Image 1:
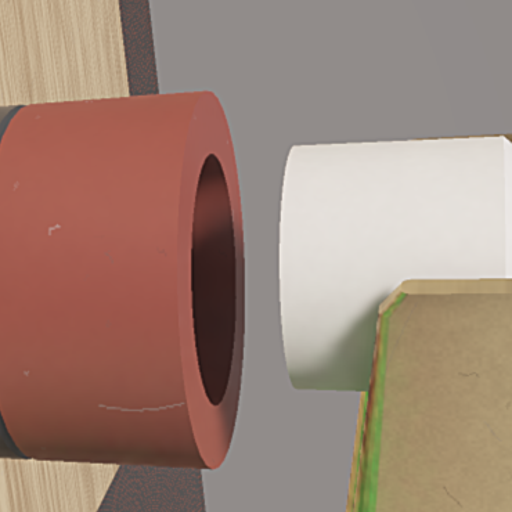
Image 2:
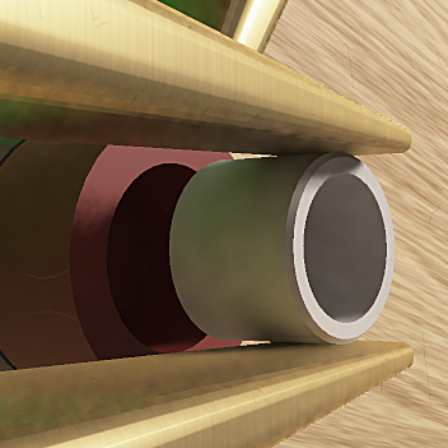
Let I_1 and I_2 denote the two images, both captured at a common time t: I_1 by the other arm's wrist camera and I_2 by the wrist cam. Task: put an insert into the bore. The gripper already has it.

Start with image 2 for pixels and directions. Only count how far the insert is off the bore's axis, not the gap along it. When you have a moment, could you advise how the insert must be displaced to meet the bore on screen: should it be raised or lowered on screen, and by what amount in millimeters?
Lowered, 1 mm
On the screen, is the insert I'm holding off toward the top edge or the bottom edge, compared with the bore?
top
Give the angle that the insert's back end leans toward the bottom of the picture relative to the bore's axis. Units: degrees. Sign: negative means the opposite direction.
-1
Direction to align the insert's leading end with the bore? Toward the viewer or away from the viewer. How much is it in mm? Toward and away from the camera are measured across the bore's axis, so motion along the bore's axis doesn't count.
Toward, 2 mm
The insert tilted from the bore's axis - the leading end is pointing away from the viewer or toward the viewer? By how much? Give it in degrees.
0°
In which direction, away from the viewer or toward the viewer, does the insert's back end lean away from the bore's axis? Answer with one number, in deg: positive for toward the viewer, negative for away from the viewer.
0
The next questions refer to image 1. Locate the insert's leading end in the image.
[297, 267]
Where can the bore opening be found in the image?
[215, 279]
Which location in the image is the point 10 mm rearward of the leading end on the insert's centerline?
[441, 266]
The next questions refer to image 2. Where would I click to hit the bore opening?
[174, 258]
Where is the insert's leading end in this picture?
[229, 250]
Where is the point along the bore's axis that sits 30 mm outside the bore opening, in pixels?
[421, 259]
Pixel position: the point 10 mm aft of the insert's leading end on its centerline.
[308, 248]
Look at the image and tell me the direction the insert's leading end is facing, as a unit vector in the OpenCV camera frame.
[-0.79, 0.02, 0.61]
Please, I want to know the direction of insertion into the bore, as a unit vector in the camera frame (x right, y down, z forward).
[-0.80, 0.00, 0.60]
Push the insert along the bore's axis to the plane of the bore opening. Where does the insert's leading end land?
[183, 250]
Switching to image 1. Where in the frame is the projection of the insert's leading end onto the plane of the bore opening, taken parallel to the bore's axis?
[211, 268]
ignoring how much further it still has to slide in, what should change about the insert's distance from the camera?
make it farther
